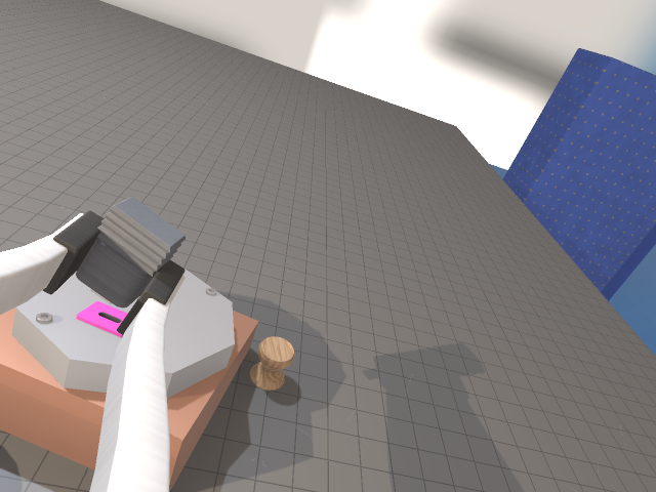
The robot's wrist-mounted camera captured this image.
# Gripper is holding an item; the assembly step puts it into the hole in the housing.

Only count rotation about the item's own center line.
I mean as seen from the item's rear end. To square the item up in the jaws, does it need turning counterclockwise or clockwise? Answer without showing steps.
Counterclockwise
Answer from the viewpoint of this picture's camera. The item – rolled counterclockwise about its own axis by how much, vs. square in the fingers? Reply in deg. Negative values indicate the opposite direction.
-8.2
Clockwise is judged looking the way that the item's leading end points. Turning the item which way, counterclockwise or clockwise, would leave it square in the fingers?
Counterclockwise
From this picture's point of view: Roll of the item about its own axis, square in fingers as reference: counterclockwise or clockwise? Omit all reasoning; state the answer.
Clockwise
